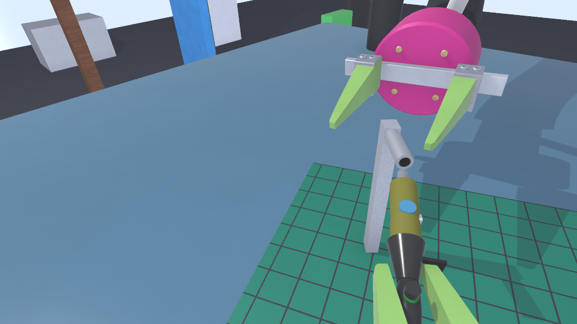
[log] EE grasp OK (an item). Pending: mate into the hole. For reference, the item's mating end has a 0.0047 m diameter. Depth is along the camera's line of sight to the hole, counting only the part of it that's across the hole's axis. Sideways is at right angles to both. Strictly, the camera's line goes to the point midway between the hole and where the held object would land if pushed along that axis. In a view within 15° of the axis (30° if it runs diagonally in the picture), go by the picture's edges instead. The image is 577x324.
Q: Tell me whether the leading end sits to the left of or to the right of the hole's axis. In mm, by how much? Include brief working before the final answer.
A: Leading end at (402, 172), hole at (404, 162)
Gap along the axis ≈ 7.5 mm
Pushed straight in, it lands at (398, 163)
Its miss has a component of 6.0 px to the left
Scale that way ≈ 2.16 px/mm
Offset = 6.0 / 2.16 = 2.8 mm
Answer: 2.8 mm left
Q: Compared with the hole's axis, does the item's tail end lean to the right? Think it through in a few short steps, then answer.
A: Leading end at (402, 172)
50 mm back along its center line: (407, 270)
If it were straight, that would be at (443, 261)
The difference has a component of 36.9 px to the left
At about 2.97 px/mm, that's 36.9 / 2.97 = 12.4 mm
Its tail end leans asin(12.4 / 50) = 14° that way, so its leading end points to the right
Answer: No
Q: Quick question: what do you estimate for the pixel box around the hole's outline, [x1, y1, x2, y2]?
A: [399, 157, 410, 166]
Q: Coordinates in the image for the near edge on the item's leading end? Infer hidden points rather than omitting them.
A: (401, 169)
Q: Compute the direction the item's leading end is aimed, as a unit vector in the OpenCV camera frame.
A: [0.22, -0.68, 0.70]
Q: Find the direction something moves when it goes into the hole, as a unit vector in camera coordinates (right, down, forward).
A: [0.02, -0.58, 0.81]
